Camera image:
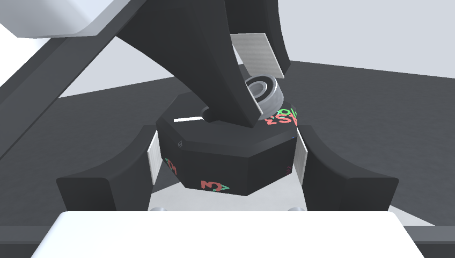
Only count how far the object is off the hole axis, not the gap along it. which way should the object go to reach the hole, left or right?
left

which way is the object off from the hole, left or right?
right

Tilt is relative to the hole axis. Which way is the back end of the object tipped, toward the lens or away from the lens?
Toward the lens

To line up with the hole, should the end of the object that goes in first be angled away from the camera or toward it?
toward

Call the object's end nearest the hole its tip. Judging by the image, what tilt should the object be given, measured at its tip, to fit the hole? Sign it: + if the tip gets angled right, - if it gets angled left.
-26°

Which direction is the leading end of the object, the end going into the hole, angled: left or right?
right
